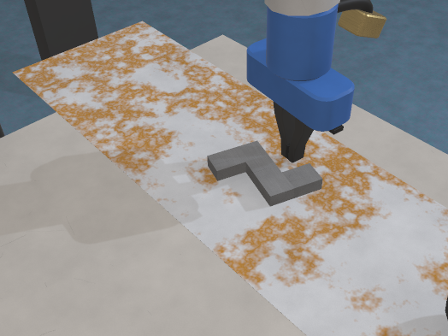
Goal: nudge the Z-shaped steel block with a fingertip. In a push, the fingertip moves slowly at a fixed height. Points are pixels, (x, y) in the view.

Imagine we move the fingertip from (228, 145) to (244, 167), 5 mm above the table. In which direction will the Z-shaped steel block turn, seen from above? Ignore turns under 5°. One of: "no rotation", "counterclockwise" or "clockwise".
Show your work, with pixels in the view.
In the view, it goes mostly down.
The center of mass is at (263, 172).
The push's line passes left of the center of mass.
Pushing down, left of the center of mass, turns it counterclockwise.
Answer: counterclockwise
